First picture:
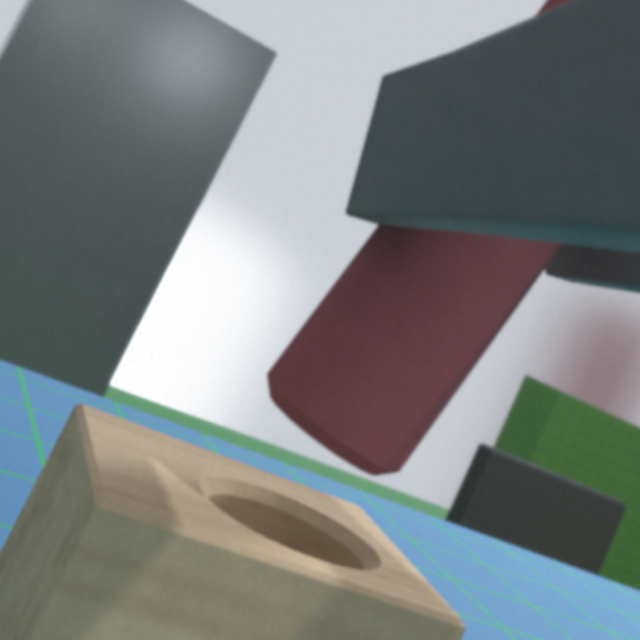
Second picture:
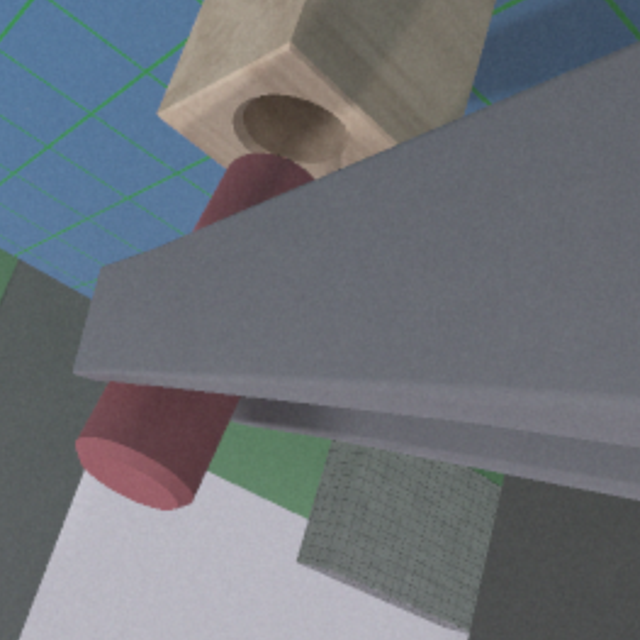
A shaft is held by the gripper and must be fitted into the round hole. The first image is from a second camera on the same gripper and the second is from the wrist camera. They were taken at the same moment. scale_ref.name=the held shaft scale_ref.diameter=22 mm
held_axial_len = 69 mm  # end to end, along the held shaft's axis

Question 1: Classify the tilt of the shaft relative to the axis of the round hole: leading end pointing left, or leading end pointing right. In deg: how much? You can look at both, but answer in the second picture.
Right, 6 degrees

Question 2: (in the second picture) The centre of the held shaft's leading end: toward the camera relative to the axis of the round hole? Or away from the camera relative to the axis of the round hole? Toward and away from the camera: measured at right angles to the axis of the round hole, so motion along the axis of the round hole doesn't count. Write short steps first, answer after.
The second picture: leading end at (277, 187), round hole at (292, 136)
The first picture: leading end at (324, 434), round hole at (291, 521)
Let g be the gap along the axis, d the offset away from the second picture's camera, and s the offset to the right in the second picture
s ≈ 0.7 mm
In the second picture it looks 10.2 mm out along the axis: 0.83 g + 0.56 d = 10.2
In the first picture it looks -1.0 mm across the axis (right is positive): -0.83 d - 0.55 s = -1.0
Solving: g = 11.8 mm, d = 0.7 mm
Answer: Away

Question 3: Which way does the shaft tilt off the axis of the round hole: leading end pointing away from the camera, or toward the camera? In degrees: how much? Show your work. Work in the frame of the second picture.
If it were straight, the shaft would be seen about 60° from end-on
It's seen about 50° from end-on
Its rear end leans 60 - 50 = 10° toward the camera, so its leading end points away from the camera
Answer: Away, 10 degrees

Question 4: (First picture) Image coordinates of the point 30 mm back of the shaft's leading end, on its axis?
(458, 251)

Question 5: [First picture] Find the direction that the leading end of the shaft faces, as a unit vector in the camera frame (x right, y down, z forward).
[-0.59, 0.80, -0.13]

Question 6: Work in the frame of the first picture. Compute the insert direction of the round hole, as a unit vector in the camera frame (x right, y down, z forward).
[-0.42, 0.90, -0.14]

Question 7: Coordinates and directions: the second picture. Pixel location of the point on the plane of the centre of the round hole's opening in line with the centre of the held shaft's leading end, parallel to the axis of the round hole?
(294, 139)

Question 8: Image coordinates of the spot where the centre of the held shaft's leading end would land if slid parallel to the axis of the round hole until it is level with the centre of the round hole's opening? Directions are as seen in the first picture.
(284, 518)
